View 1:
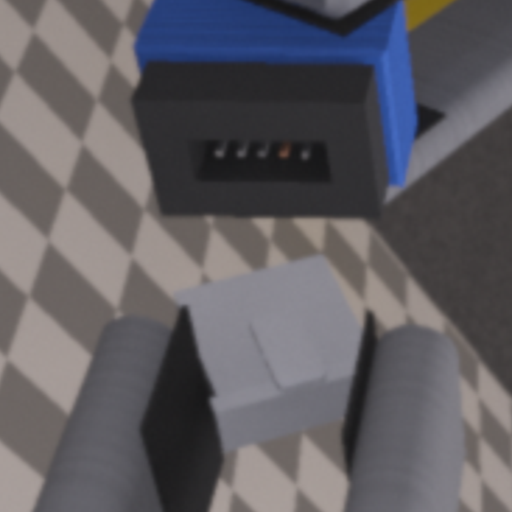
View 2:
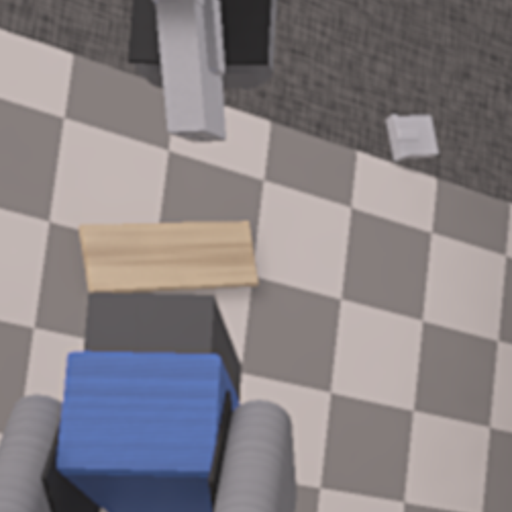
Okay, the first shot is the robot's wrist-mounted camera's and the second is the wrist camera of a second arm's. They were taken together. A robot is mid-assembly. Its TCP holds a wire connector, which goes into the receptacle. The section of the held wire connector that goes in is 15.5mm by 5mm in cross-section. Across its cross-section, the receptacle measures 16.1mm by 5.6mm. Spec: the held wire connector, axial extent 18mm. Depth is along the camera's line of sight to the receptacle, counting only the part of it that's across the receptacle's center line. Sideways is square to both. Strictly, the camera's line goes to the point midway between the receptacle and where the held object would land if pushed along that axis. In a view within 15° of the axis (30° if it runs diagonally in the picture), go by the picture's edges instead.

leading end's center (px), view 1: x=251, y=289
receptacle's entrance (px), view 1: x=259, y=161
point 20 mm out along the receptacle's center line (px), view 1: x=225, y=268
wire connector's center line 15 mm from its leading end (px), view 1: x=296, y=385
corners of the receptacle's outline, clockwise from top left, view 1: x=185, y=139, x=325, y=141, x=332, y=183, x=195, y=181
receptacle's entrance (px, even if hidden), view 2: x=171, y=332
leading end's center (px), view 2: x=198, y=138
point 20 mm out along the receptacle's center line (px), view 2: x=181, y=199
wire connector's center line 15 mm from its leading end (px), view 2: x=188, y=22
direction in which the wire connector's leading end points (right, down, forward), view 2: [0.04, 0.97, 0.24]
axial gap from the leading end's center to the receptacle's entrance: 27 mm
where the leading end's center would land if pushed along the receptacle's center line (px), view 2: x=186, y=319
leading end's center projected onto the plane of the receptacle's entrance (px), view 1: x=295, y=140
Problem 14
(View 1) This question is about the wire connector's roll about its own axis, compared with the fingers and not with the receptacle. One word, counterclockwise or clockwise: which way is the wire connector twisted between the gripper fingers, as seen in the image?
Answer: clockwise
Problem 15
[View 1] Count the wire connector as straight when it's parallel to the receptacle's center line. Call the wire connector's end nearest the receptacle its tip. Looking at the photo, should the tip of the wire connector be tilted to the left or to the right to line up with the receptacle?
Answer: To the right.
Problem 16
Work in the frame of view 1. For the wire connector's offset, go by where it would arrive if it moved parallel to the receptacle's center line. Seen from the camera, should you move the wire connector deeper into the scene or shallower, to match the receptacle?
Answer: Deeper
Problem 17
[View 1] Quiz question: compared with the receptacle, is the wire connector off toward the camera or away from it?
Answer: Toward it
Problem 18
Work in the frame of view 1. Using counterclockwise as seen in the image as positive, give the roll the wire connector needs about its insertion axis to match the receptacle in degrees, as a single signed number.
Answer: 2
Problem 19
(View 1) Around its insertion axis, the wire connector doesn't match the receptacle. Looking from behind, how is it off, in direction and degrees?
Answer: Clockwise by 2°
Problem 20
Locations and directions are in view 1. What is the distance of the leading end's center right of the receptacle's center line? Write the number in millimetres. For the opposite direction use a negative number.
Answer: +3
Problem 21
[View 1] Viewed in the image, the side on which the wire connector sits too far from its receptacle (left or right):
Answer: Right
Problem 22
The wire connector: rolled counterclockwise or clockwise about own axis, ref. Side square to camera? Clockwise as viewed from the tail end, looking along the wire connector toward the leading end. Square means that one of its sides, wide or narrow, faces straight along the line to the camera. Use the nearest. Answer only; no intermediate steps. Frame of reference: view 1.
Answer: clockwise
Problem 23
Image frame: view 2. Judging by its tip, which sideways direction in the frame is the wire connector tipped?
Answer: Right
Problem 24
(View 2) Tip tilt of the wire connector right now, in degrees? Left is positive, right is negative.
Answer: -9°
